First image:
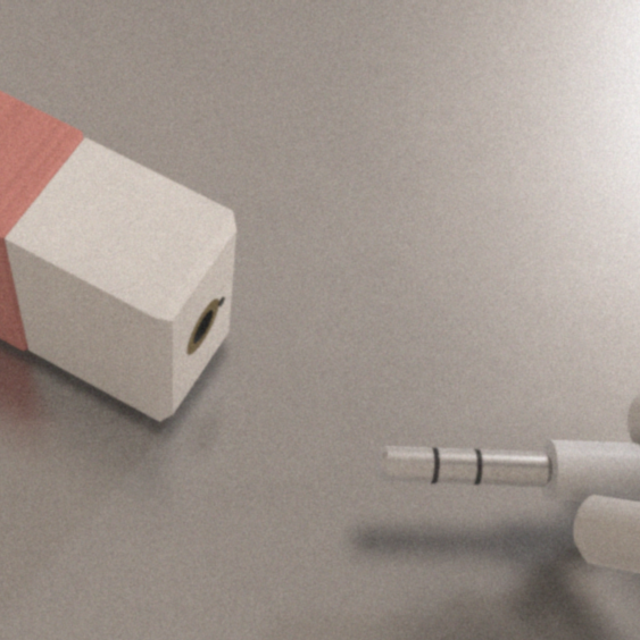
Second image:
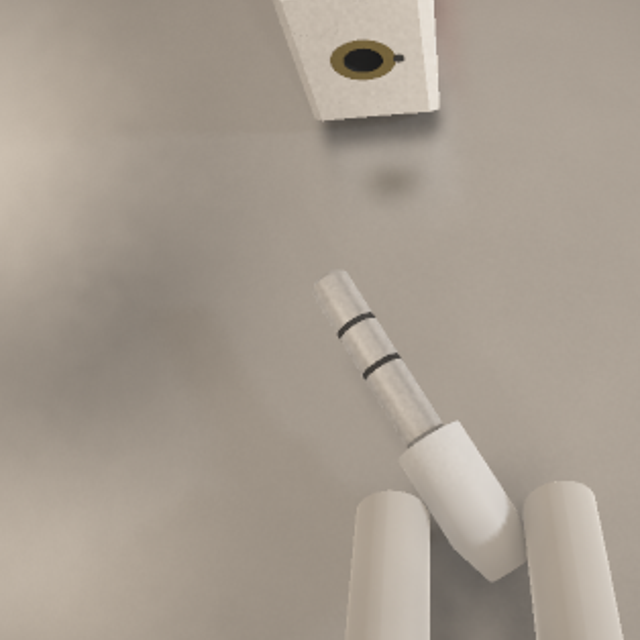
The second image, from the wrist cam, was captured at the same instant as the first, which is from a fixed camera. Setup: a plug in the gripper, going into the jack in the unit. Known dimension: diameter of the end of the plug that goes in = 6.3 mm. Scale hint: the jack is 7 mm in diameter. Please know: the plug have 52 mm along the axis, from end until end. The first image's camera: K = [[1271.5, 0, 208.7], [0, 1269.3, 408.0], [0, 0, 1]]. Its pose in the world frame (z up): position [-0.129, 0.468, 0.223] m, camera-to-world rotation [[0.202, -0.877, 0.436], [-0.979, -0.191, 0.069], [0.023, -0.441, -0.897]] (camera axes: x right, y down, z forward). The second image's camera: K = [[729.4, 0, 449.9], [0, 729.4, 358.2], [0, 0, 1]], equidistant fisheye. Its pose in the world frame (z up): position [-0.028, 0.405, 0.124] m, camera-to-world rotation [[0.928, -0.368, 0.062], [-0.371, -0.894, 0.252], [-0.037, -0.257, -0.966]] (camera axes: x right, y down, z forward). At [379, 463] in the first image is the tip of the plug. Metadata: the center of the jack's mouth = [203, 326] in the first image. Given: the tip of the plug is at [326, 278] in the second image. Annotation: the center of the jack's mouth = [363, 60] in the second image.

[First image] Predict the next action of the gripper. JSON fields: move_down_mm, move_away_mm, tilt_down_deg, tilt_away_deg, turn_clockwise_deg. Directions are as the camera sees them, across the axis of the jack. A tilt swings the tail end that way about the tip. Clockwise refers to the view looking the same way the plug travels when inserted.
{"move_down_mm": -7.0, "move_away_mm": -0.1, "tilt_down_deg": 26, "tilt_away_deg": -15, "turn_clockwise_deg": 0}
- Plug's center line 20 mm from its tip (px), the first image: [492, 467]
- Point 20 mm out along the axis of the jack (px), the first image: [299, 377]
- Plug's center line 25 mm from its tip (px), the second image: [410, 412]
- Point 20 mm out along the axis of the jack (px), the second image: [362, 156]
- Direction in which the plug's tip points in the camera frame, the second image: [-0.54, -0.82, 0.21]
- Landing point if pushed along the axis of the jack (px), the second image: [331, 74]
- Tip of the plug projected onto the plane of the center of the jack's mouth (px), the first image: [185, 360]
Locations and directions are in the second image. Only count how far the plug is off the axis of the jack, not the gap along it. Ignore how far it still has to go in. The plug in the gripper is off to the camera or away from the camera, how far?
Away from the camera, 4 mm.
